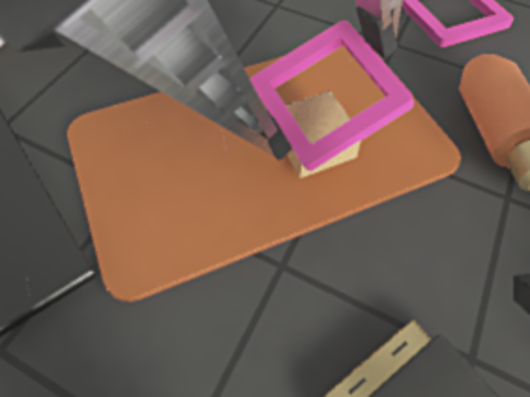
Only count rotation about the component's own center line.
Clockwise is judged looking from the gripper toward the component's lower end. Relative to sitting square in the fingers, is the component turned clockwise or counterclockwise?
Clockwise
